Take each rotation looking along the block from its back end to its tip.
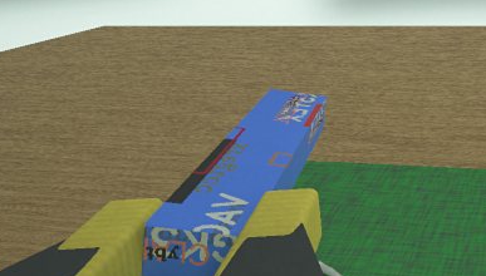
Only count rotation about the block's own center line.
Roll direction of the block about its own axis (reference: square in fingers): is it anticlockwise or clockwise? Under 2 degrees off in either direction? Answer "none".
clockwise
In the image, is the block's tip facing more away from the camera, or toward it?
away
